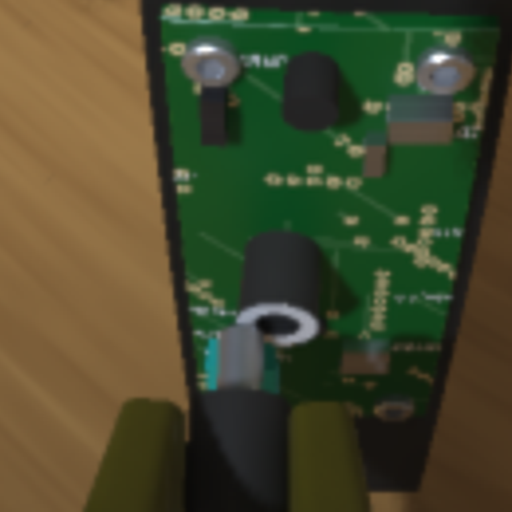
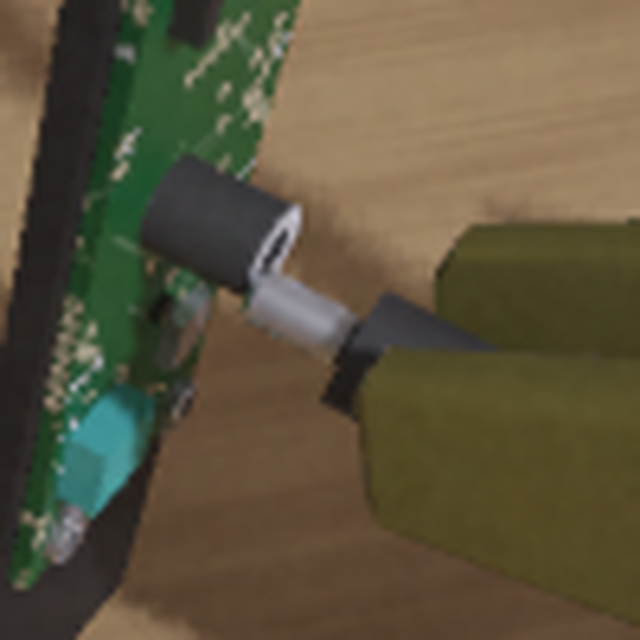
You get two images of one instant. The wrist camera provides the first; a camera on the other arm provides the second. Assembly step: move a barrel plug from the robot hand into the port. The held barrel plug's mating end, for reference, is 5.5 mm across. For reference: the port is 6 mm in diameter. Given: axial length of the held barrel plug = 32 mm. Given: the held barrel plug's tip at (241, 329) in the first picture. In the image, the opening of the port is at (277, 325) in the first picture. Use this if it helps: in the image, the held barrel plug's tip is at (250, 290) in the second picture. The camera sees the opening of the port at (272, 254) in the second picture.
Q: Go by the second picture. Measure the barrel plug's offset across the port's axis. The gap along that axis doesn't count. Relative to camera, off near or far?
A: Near
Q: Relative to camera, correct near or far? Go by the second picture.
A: Far
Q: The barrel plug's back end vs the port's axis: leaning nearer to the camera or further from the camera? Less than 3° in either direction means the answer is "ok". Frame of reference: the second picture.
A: further
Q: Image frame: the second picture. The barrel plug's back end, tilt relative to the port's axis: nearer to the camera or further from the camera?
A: further
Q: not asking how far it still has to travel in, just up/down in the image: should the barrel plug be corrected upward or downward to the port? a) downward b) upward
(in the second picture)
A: b
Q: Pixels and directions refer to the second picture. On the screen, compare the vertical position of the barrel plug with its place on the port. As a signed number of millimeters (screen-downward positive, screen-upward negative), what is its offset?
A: +3.9 mm
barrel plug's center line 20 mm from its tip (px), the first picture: (237, 470)
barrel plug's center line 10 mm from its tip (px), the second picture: (343, 340)
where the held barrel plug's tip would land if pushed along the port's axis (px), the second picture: (247, 288)
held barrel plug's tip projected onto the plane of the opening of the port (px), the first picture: (241, 327)
